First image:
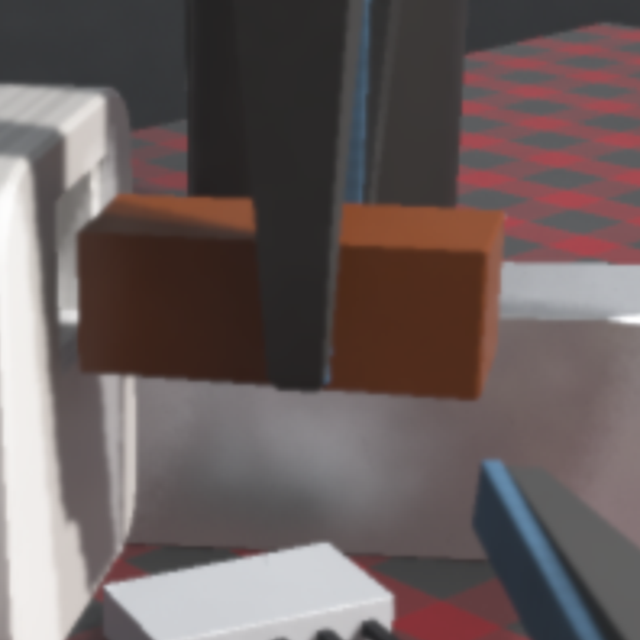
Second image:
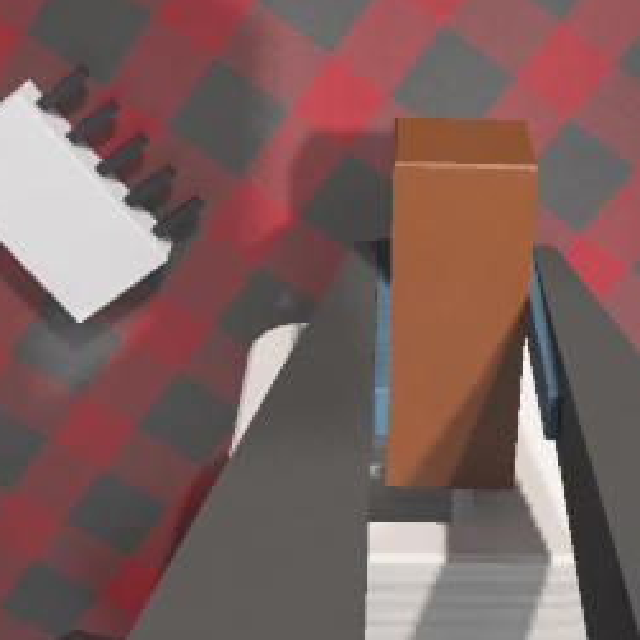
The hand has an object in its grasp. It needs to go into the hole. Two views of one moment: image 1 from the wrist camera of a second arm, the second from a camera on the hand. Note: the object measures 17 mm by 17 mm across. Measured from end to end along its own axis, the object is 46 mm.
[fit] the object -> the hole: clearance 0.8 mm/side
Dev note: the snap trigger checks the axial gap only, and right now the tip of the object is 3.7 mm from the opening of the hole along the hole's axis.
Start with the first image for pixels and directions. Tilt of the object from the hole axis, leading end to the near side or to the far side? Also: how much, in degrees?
0 deg
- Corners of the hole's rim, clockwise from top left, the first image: (60, 210), (103, 169), (106, 312), (64, 361)
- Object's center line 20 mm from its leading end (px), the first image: (262, 291)
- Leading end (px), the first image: (96, 281)
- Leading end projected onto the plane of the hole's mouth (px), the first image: (66, 280)
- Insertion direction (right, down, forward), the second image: [-0.03, 0.89, 0.45]
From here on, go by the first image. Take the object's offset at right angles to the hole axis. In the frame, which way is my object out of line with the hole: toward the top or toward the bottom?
bottom
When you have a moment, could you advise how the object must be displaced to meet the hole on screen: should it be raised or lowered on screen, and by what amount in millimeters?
Raised, 2.1 mm
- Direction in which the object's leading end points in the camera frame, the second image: [-0.03, 0.89, 0.45]
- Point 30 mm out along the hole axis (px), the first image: (329, 277)
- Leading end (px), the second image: (447, 454)
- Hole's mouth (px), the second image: (393, 475)
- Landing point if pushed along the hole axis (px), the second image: (446, 476)
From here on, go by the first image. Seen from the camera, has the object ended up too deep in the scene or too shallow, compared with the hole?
Too shallow
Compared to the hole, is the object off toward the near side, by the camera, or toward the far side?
Toward the near side, 7.2 mm.
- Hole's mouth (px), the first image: (84, 263)
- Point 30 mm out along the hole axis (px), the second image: (398, 282)
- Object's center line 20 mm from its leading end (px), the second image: (453, 327)
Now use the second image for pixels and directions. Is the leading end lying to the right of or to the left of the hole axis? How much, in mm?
Right, 7.4 mm
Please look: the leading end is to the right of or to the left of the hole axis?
Right
